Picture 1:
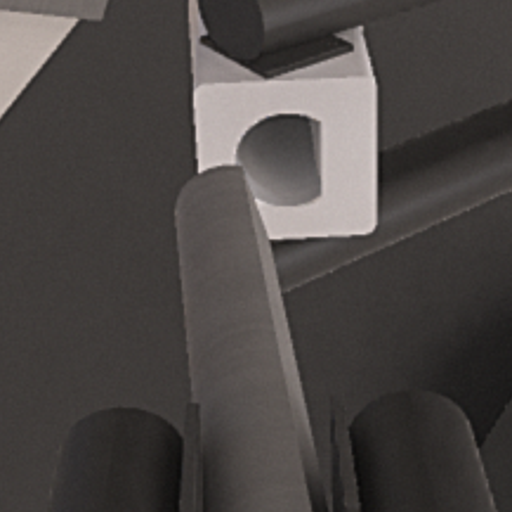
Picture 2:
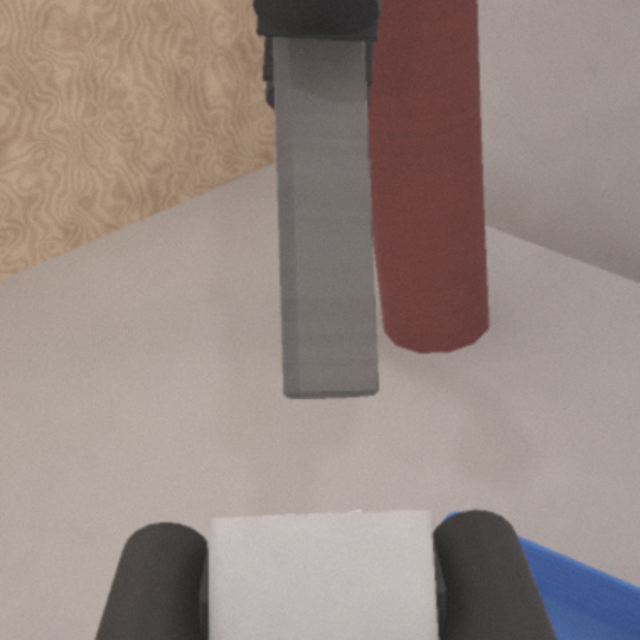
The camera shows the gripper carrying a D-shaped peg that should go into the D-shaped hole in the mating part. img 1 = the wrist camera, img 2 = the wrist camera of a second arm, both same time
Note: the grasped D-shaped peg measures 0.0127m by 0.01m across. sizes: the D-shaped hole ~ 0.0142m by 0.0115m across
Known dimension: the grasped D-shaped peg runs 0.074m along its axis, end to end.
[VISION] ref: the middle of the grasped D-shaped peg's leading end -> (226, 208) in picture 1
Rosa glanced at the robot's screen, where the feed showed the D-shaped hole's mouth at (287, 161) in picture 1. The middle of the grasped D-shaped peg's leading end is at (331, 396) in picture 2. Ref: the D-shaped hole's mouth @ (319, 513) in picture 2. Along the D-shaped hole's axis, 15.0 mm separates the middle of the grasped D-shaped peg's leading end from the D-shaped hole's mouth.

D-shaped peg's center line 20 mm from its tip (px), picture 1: (242, 301)
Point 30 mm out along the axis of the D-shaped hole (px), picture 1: (300, 288)
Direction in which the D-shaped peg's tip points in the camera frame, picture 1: [-0.16, -0.44, 0.89]
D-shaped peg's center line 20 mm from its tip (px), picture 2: (325, 248)
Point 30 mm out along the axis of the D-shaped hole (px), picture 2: (311, 271)
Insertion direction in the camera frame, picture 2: [0.04, 0.98, -0.21]
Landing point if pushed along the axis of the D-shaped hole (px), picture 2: (335, 513)
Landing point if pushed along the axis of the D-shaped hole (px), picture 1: (226, 151)

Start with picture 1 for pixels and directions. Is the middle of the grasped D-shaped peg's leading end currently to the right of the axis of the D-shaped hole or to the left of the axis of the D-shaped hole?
Left

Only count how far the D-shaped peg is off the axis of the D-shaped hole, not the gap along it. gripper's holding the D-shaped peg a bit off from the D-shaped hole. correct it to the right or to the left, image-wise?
to the right

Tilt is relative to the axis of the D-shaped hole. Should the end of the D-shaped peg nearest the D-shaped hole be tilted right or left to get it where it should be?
right

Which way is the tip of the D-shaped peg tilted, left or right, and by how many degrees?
Left, 5 degrees

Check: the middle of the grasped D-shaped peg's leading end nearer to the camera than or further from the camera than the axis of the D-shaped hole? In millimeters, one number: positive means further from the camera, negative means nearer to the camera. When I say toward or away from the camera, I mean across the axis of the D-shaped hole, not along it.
-2.1

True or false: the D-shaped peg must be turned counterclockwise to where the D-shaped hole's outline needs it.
False

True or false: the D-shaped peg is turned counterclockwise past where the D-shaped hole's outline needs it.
True
